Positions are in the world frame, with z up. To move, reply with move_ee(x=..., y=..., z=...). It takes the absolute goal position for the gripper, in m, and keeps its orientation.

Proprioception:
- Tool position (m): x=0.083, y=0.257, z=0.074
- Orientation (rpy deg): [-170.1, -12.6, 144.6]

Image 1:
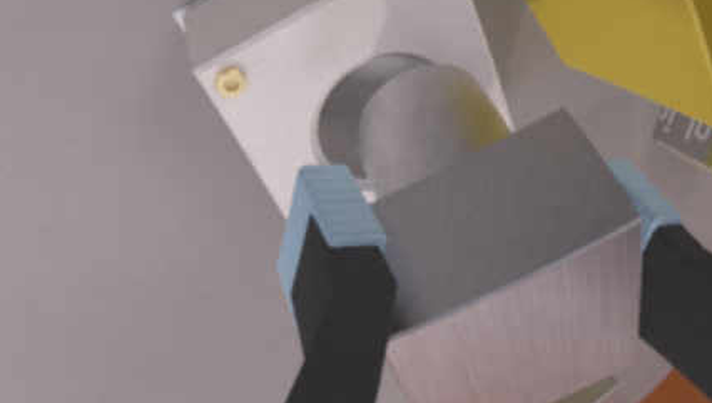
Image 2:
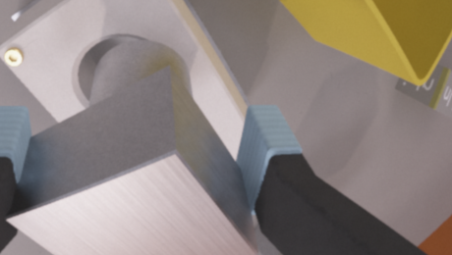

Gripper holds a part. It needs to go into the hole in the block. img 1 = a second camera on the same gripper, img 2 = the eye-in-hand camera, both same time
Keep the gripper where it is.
move_ee(x=0.083, y=0.257, z=0.074)

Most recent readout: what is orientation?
[-170.1, -12.6, 144.6]
